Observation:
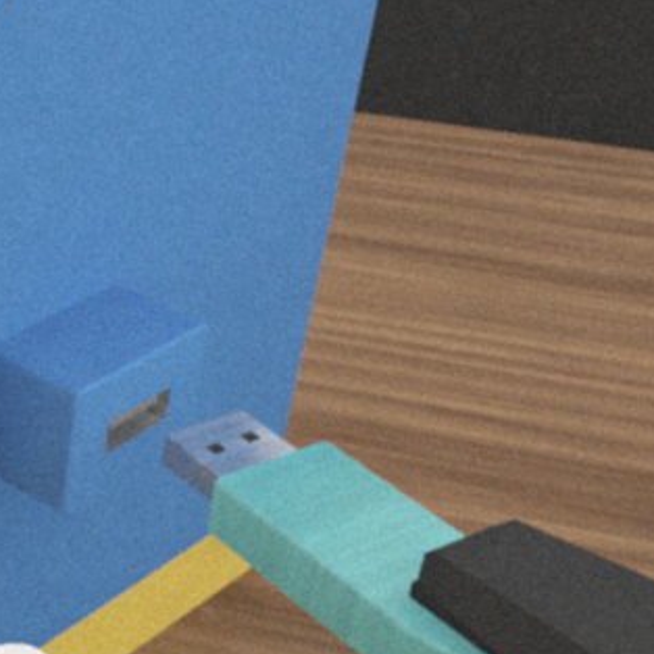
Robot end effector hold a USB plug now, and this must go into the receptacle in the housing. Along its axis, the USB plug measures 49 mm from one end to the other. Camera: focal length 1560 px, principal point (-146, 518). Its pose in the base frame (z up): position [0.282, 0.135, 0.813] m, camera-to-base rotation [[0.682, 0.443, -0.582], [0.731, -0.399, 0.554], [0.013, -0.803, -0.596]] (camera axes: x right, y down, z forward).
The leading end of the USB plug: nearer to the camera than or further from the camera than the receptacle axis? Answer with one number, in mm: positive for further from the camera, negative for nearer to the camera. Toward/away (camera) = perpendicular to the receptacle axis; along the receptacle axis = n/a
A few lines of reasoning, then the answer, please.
Tip at (200, 435), receptacle at (137, 420)
Gap along the axis ≈ 7.3 mm
Pushed straight in, it lands at (153, 411)
Its miss has a component of 9.9 px further from the camera
Scale that way ≈ 3.78 px/mm
Offset = 9.9 / 3.78 = 2.6 mm
Answer: 2.6
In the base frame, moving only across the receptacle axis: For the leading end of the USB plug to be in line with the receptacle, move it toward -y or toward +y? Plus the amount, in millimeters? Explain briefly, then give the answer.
Move toward the bottom of the picture ≈ 1.8 mm, along [0.00, -0.60, -0.80]
Move further from the camera ≈ -2.6 mm, along [0.00, 0.80, -0.60]
y: 1.8 × -0.6 + -2.6 × 0.8 = -3.2 mm
Answer: 3.2 mm -y
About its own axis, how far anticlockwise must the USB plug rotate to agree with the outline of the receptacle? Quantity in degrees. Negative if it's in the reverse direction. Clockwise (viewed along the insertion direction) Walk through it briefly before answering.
Across its tip, its midline runs from (197, 450) to (202, 420)
Matched to the receptacle, that would run from (197, 450) to (202, 420)
So it's rolled about 0°
Answer: 0
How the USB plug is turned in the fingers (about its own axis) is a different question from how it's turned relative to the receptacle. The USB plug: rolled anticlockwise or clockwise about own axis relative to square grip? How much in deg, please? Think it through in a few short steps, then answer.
Across its tip, its midline runs from (197, 450) to (202, 420)
Square in the fingers, that would run from (197, 450) to (202, 420)
So it's rolled about 0°
Answer: 0°
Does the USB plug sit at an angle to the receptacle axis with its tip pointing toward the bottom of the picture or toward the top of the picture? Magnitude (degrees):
8° up
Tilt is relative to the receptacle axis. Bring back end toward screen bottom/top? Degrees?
Toward screen top, 8°
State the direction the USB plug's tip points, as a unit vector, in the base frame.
[-0.97, 0.24, -0.01]
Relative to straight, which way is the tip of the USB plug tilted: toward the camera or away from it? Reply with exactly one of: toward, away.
away
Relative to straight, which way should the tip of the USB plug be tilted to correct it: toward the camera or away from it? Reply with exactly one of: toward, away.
toward
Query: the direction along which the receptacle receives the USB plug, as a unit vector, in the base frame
[-1.00, 0.00, 0.00]
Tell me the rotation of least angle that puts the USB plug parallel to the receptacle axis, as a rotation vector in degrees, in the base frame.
[0, 0, 14]
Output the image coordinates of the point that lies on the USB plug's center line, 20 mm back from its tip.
(312, 519)
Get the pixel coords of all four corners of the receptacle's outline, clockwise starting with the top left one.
(108, 421), (171, 386), (165, 418), (104, 454)
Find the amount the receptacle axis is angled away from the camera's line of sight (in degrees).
62
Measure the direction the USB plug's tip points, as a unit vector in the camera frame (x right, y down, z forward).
[-0.49, -0.52, 0.70]
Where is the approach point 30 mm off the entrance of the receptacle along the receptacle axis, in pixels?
(344, 526)
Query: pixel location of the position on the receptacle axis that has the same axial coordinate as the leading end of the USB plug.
(184, 444)
